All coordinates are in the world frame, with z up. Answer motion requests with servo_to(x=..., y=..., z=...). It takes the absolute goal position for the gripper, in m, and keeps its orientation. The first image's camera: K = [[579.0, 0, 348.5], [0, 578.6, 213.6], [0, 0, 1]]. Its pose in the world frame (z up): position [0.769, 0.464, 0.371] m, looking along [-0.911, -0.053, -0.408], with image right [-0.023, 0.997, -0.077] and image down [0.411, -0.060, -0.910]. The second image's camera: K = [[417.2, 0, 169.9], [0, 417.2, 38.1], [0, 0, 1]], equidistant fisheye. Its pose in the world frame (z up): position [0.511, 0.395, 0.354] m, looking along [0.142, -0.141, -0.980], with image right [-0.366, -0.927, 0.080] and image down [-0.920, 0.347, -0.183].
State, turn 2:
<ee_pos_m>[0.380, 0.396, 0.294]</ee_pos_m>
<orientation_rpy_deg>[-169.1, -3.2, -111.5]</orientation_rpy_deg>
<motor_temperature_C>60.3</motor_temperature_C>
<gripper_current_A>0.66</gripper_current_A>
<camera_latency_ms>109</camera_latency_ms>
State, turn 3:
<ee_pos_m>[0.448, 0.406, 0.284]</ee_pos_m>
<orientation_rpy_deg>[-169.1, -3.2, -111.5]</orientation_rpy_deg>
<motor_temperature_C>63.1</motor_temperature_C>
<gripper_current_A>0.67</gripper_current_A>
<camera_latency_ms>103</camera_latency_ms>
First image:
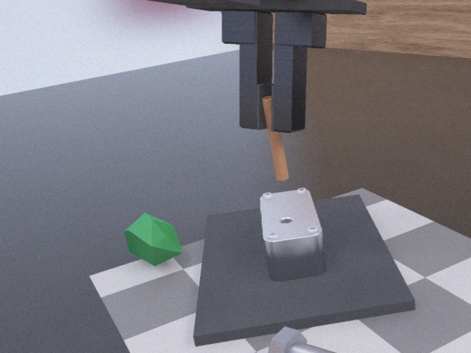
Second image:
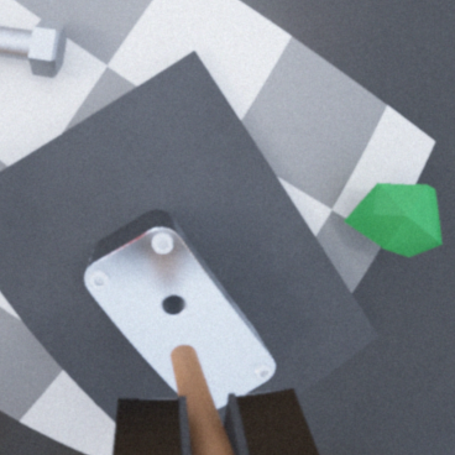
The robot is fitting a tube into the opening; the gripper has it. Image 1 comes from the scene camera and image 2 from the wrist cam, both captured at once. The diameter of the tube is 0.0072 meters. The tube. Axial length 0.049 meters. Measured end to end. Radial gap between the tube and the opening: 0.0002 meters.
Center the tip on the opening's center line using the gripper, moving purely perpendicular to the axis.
servo_to(x=0.451, y=0.405, z=0.284)
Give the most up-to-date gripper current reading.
0.67 A
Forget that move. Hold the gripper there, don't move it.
servo_to(x=0.448, y=0.406, z=0.284)
